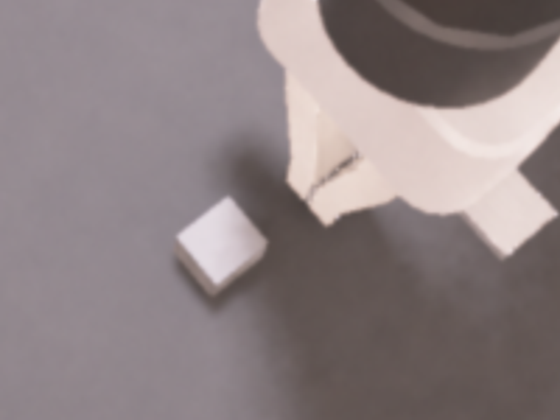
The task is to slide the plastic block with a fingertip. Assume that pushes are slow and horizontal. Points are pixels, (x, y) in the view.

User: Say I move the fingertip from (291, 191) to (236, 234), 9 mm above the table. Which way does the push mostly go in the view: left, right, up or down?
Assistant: left

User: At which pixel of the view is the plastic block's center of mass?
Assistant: (219, 247)

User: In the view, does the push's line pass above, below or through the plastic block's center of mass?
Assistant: Through it

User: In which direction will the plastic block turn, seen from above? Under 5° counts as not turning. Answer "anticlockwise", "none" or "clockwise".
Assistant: none
